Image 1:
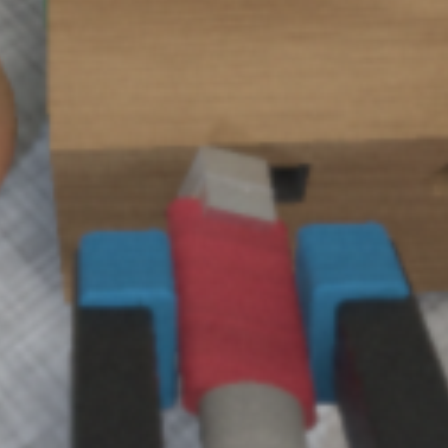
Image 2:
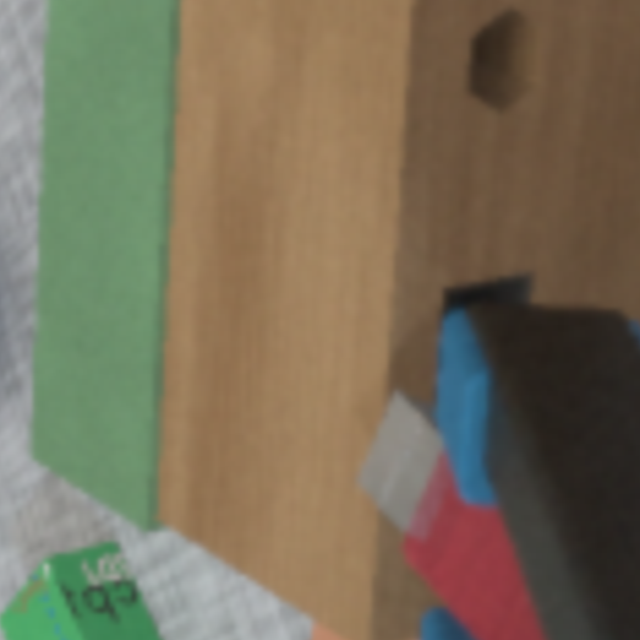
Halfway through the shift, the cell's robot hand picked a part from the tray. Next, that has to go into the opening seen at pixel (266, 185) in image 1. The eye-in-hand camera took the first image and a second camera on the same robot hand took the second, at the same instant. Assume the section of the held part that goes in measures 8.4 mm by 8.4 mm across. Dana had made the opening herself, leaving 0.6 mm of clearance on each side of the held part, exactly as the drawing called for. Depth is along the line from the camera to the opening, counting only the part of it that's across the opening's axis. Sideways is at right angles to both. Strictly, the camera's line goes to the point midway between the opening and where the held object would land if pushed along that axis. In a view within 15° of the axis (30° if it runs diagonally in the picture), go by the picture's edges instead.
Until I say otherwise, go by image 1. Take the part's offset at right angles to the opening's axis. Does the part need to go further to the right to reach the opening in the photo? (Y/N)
Y
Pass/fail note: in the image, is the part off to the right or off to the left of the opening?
Off to the left
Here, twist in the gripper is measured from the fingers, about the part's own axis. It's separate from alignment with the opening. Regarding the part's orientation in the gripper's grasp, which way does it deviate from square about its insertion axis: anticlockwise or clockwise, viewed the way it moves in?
Clockwise
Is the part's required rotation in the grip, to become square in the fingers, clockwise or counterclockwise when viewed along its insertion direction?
Counterclockwise
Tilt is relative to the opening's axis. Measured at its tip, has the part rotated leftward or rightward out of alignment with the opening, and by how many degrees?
Leftward, 2°
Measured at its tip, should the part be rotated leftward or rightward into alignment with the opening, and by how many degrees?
Rightward, 2°
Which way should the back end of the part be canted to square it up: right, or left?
It should be canted left.
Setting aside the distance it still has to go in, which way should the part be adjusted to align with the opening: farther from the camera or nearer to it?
Farther
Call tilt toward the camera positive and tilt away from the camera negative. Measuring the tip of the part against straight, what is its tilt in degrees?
-19°
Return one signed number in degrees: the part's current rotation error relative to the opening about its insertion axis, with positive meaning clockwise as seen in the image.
21
